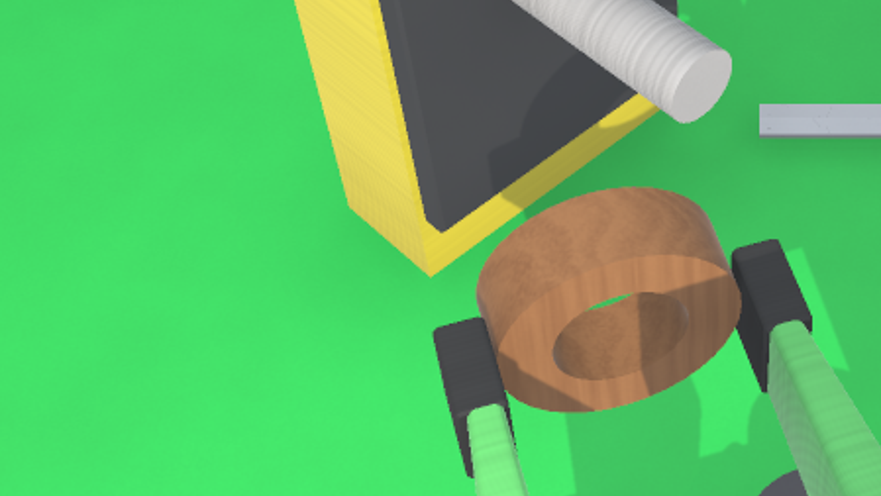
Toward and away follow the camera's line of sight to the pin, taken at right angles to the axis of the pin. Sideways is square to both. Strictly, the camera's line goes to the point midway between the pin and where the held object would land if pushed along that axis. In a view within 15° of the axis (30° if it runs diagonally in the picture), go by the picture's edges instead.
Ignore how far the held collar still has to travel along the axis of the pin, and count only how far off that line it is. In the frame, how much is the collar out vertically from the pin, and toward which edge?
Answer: 35.4 mm, toward the bottom edge
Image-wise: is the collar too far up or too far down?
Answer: Too far down
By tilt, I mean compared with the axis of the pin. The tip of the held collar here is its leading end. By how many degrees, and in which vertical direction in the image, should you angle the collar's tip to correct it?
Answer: 24° down
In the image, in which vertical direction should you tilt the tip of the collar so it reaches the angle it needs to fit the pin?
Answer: Down
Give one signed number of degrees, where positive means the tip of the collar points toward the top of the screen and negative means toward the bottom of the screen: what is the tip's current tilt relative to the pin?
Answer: 24
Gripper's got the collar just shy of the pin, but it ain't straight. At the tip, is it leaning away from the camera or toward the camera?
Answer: Away
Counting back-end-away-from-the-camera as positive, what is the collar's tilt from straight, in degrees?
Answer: -13 degrees
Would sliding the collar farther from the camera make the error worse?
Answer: No
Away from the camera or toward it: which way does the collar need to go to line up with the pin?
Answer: away
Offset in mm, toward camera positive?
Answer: 9.3 mm
